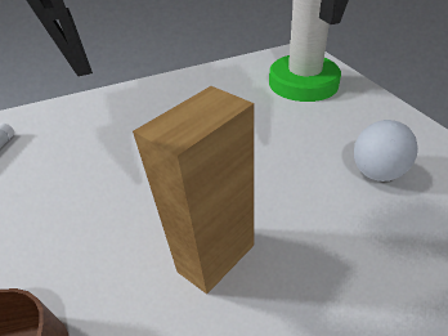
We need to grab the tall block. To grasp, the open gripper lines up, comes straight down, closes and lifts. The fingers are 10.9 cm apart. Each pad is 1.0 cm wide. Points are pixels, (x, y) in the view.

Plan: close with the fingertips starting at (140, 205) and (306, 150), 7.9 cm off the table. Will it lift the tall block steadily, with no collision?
Yes
